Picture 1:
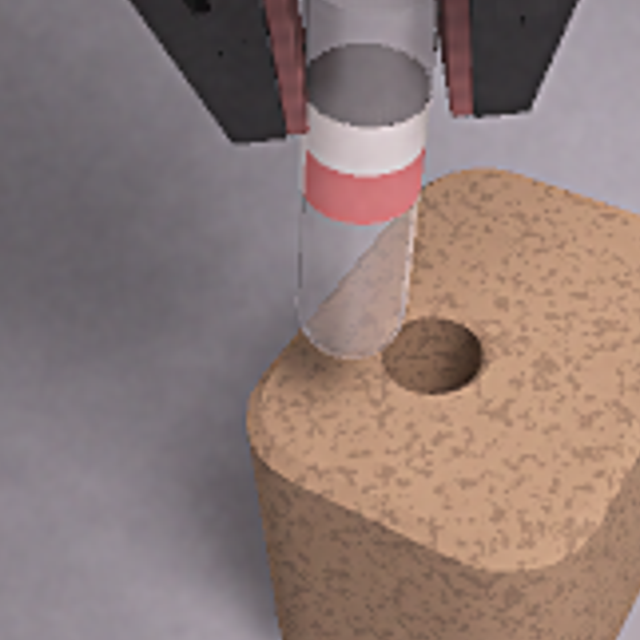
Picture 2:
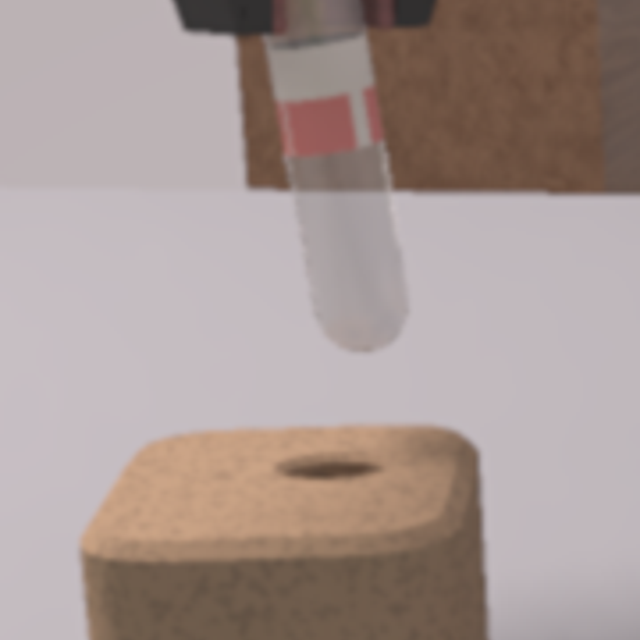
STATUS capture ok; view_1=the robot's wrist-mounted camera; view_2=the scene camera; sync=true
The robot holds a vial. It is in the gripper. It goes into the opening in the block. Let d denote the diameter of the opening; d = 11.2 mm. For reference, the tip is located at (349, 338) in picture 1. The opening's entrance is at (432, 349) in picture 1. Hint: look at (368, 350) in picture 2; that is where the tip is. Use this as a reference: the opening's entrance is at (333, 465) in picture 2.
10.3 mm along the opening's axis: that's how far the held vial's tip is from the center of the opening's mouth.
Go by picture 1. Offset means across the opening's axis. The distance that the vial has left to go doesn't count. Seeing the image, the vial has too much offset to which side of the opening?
The left
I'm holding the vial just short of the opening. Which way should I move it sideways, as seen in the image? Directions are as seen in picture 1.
Right.
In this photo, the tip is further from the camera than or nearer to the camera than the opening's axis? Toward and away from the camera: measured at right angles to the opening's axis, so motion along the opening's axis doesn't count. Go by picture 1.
nearer
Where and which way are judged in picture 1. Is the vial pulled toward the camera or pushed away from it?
pulled
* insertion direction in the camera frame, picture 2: [0.04, 0.92, 0.38]
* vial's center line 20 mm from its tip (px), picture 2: (337, 168)
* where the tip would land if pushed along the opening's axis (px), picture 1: (353, 403)
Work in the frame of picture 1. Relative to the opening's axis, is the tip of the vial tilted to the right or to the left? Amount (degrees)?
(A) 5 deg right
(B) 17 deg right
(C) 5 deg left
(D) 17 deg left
C
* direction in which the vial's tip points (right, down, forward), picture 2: [0.14, 0.91, 0.38]
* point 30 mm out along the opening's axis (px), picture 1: (431, 139)
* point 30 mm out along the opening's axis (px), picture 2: (314, 186)
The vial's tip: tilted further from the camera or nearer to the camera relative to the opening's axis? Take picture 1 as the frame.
further
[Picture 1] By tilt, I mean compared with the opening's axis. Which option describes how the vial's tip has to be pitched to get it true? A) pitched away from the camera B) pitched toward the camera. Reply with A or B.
B
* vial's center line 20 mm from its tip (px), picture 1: (358, 199)
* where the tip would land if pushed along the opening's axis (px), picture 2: (374, 442)
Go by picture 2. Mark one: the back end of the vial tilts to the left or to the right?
left
